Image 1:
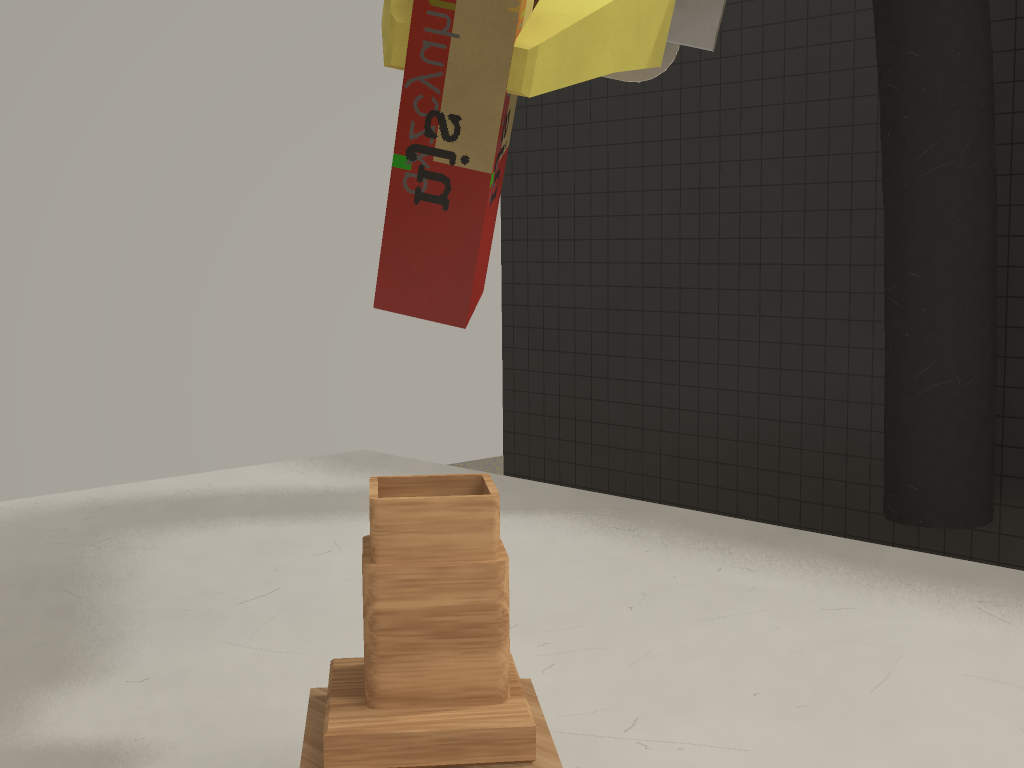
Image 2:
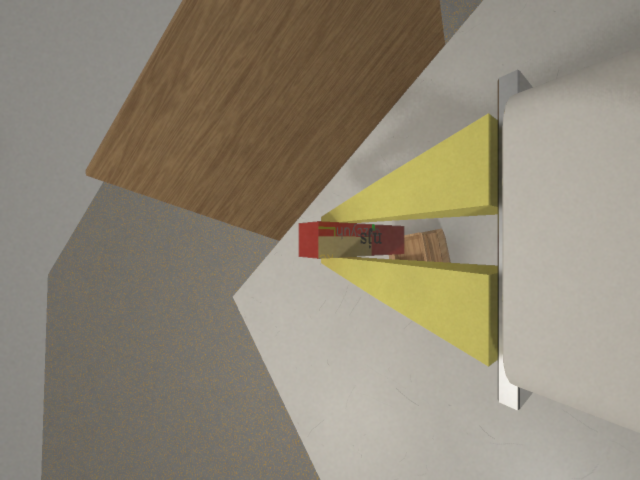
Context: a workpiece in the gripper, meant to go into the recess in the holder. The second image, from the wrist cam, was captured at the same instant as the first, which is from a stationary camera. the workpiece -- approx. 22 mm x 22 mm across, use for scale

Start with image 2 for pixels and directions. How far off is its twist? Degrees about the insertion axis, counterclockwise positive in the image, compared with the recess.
-14
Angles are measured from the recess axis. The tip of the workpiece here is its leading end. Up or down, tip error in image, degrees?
Up 9°
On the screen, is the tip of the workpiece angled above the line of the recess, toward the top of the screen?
Yes
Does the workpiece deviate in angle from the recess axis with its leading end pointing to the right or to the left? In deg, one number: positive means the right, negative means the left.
22
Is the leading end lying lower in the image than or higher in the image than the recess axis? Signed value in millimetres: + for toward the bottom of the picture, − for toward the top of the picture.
0.2
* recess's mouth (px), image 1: (432, 485)
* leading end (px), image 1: (429, 300)
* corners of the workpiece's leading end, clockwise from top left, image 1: (396, 273), (483, 292), (465, 329), (373, 308)
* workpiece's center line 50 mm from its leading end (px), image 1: (461, 95)
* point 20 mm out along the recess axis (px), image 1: (430, 403)
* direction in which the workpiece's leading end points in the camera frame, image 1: [-0.17, 0.87, 0.47]
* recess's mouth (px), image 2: (407, 250)
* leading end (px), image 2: (392, 240)
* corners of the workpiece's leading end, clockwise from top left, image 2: (382, 227), (404, 225), (404, 254), (382, 252)
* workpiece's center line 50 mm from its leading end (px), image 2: (347, 240)
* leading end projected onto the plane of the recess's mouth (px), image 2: (405, 250)
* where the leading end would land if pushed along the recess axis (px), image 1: (432, 487)
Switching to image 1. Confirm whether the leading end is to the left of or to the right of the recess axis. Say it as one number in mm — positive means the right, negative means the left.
0.1
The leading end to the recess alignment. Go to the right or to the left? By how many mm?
left, 0.1 mm
